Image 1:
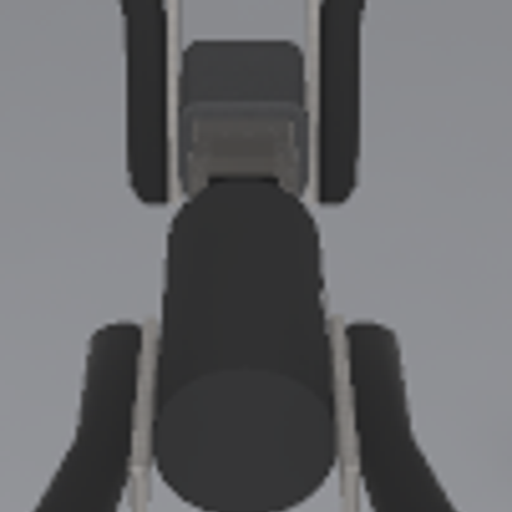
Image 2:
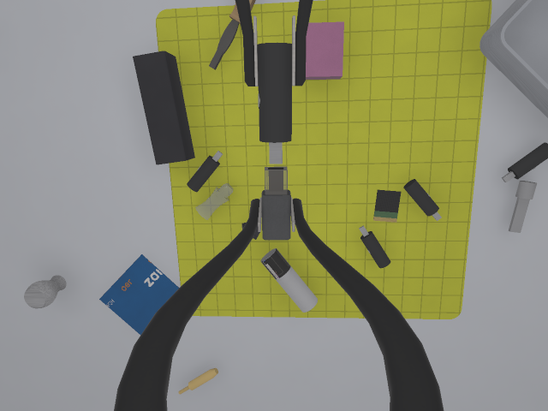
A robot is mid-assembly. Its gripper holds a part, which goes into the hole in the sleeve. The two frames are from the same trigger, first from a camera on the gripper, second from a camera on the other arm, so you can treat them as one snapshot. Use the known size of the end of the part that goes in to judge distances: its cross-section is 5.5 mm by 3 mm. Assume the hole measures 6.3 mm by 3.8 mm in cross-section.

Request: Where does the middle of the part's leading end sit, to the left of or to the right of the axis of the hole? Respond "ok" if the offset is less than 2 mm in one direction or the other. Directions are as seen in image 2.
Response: ok

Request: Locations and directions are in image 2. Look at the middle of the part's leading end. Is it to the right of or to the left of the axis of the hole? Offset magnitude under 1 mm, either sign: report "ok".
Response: ok

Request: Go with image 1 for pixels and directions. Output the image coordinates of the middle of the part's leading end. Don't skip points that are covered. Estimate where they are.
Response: [243, 203]

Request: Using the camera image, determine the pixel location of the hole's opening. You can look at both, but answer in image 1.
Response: [243, 194]

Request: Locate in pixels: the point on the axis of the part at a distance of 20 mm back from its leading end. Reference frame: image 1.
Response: [244, 293]

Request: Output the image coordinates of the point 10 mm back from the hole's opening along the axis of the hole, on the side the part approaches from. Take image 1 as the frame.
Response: [243, 236]

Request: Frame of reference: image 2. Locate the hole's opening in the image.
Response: [275, 168]

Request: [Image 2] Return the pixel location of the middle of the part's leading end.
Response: [275, 163]

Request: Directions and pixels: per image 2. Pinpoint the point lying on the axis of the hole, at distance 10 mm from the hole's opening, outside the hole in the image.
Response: [275, 145]

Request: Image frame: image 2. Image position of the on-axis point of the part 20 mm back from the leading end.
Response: [275, 115]

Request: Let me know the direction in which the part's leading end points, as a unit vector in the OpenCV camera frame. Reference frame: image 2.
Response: [0.01, 0.95, 0.32]

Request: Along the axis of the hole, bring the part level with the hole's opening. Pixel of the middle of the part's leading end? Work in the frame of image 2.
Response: [275, 168]

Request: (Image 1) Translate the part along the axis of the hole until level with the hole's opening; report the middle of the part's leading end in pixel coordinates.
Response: [243, 194]
